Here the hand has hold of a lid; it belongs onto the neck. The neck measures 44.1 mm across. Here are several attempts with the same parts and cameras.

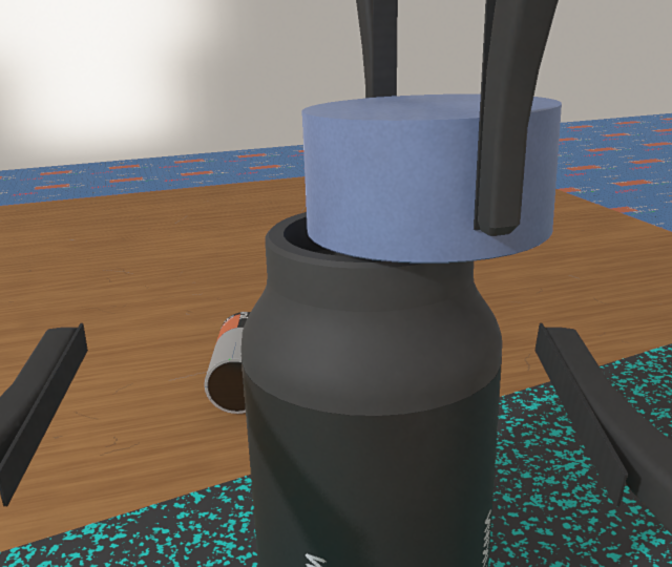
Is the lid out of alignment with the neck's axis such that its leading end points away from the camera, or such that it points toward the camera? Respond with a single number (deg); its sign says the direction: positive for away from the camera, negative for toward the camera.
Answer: -2
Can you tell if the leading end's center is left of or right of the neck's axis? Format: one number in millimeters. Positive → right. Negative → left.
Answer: 12.1
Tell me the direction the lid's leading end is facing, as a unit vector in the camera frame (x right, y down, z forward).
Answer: [0.04, 0.94, 0.33]

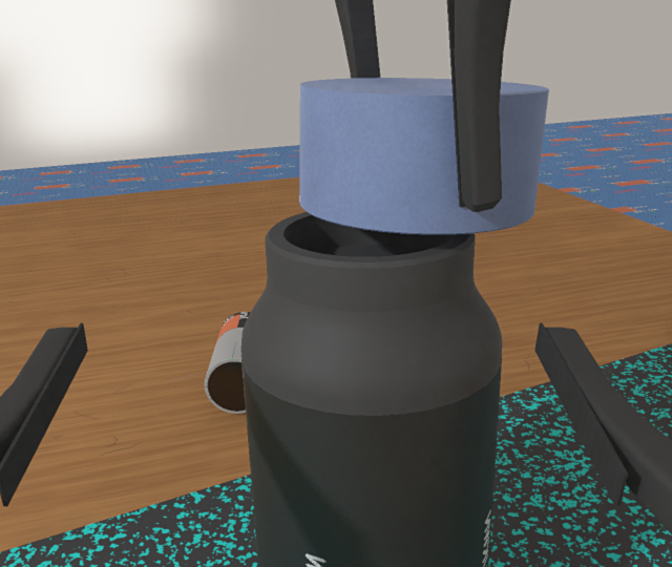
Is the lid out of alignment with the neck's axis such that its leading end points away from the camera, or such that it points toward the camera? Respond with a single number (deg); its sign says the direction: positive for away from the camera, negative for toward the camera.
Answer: -2
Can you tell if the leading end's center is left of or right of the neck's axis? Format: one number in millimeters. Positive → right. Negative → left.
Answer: 9.7
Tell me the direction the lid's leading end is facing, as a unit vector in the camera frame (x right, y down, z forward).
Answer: [-0.01, 0.94, 0.34]
